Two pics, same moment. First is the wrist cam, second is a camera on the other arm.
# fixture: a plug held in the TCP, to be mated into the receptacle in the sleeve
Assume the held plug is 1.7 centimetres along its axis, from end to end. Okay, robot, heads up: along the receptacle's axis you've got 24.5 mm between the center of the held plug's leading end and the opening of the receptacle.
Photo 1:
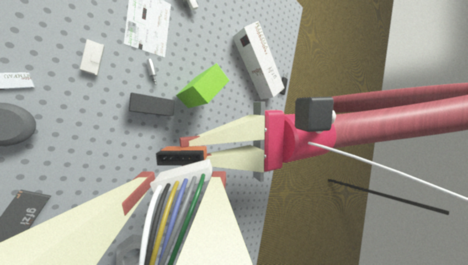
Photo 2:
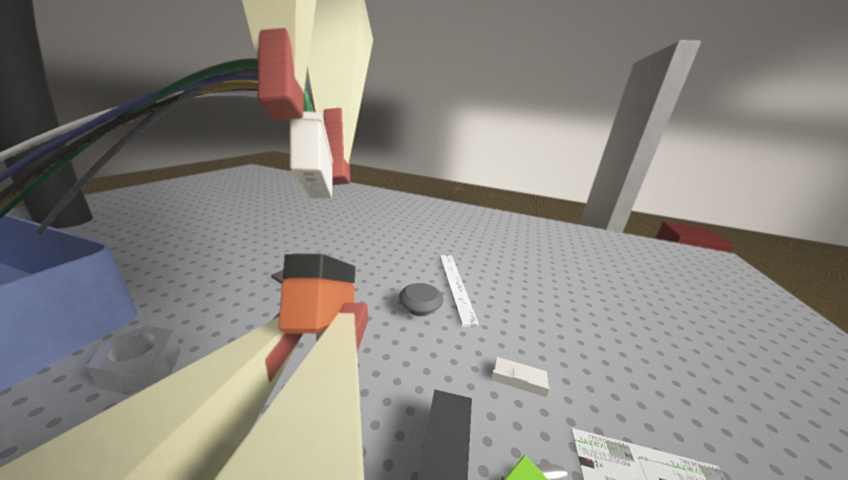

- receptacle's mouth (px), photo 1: (179, 159)
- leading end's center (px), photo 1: (186, 170)
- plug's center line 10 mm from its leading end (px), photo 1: (183, 176)
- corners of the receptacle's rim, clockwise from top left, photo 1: (157, 154), (200, 154), (200, 163), (158, 163)
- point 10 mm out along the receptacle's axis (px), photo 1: (175, 163)
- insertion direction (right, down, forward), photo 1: [0.02, -0.18, 0.98]
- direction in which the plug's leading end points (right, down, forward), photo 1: [-0.09, -0.21, 0.97]
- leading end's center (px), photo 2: (315, 186)
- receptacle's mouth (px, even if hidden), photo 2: (326, 261)
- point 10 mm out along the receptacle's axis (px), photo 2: (328, 235)
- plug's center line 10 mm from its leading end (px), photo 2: (314, 158)
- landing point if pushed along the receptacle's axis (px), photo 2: (310, 256)
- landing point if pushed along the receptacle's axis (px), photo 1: (194, 159)
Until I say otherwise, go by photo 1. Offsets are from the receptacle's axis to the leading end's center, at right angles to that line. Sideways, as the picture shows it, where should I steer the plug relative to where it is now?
Further left
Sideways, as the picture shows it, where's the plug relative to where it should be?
Too far right
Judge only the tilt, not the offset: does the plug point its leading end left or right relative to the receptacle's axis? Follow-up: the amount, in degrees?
6.3° left
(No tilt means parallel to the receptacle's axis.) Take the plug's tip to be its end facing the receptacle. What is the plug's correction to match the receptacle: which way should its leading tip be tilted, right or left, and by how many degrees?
Right, 6.3 degrees
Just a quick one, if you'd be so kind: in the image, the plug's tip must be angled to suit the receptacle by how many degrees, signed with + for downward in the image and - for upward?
+1.8°
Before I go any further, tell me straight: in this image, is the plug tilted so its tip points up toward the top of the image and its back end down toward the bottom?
Yes
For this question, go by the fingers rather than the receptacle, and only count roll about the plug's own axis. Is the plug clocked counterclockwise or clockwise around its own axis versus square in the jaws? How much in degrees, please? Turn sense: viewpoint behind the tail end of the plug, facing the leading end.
13.3° counterclockwise
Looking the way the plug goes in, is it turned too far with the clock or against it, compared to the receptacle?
Against it
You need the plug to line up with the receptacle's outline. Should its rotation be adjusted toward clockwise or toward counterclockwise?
It should be adjusted toward clockwise.
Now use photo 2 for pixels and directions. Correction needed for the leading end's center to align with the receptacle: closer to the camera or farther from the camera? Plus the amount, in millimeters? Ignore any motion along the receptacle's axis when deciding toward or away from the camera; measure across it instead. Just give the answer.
13.4 mm farther
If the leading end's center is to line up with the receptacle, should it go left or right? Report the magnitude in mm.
5.6 mm right
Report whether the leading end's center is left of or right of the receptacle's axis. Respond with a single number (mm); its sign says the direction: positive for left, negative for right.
+5.6
